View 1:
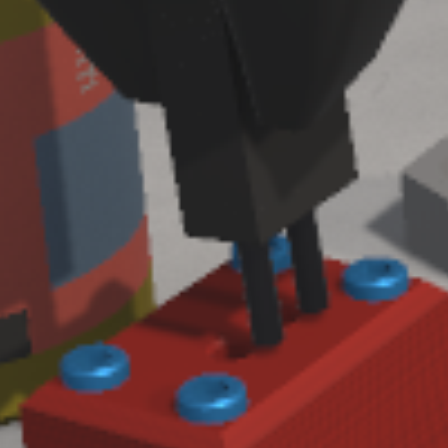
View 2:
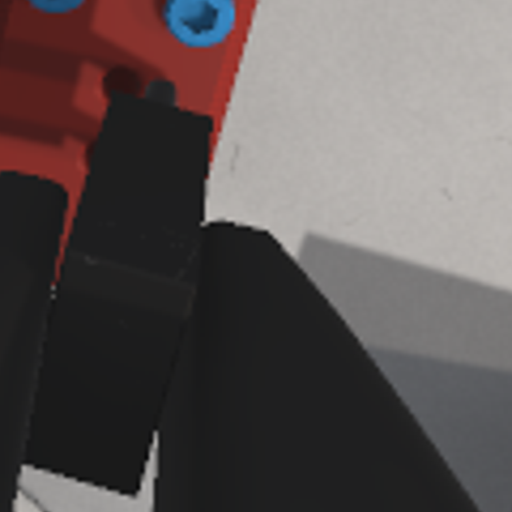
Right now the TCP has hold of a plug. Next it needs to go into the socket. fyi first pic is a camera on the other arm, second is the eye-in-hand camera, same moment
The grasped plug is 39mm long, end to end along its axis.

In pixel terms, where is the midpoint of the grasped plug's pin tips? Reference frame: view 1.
[291, 323]
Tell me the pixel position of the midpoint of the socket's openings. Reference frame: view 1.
[254, 332]
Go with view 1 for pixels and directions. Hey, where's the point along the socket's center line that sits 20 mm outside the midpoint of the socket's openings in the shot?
[236, 145]
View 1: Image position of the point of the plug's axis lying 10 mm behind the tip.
[276, 229]
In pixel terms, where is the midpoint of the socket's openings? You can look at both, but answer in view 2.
[110, 124]
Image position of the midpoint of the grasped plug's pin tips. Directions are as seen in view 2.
[152, 130]
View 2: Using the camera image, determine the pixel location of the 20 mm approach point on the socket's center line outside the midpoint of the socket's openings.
[101, 229]
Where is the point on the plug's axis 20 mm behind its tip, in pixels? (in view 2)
[130, 233]
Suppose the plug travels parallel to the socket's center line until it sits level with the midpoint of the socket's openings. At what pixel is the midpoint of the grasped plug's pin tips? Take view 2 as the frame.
[152, 124]
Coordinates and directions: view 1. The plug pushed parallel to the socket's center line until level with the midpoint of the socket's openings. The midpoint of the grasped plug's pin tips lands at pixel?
[293, 335]
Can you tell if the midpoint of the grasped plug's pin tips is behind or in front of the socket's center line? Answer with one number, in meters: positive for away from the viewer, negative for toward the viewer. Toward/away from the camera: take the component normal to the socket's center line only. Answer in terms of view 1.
-0.002
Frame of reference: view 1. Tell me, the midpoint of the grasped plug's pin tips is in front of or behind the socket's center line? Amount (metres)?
0.002 m in front
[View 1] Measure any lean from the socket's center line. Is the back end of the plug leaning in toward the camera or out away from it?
away
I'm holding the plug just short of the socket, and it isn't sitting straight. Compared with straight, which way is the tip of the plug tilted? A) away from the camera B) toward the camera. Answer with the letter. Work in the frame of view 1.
B
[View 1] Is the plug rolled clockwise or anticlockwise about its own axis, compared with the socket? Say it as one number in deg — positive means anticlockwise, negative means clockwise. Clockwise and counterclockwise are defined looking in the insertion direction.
0
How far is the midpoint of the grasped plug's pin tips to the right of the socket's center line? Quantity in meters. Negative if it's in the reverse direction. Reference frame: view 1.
+0.004
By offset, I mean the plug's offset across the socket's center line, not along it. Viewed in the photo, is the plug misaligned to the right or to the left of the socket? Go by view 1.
Right
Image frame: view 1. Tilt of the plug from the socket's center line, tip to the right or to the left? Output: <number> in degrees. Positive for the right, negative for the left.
+4
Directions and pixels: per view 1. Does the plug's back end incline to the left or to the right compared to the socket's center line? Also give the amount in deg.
4° left
